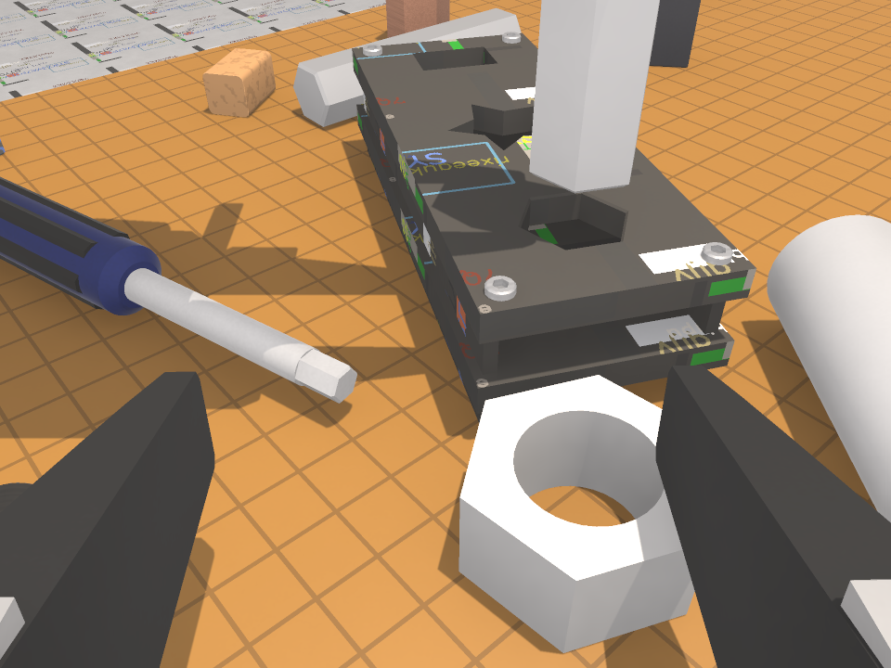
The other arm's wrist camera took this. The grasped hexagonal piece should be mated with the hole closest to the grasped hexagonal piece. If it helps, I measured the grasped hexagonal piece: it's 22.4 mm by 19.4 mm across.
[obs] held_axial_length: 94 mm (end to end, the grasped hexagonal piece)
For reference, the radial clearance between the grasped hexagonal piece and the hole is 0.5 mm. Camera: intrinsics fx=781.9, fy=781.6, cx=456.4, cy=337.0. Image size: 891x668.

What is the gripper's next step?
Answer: It's lined up and straight, so push it straight in.
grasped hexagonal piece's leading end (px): (581,169)
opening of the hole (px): (574,218)
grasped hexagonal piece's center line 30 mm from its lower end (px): (600,14)
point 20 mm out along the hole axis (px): (584,128)
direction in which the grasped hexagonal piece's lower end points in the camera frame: [-0.01, 0.77, 0.64]
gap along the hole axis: 0.0113 m
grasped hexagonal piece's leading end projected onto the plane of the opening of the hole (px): (576,218)
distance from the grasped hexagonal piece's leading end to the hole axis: 0.0004 m
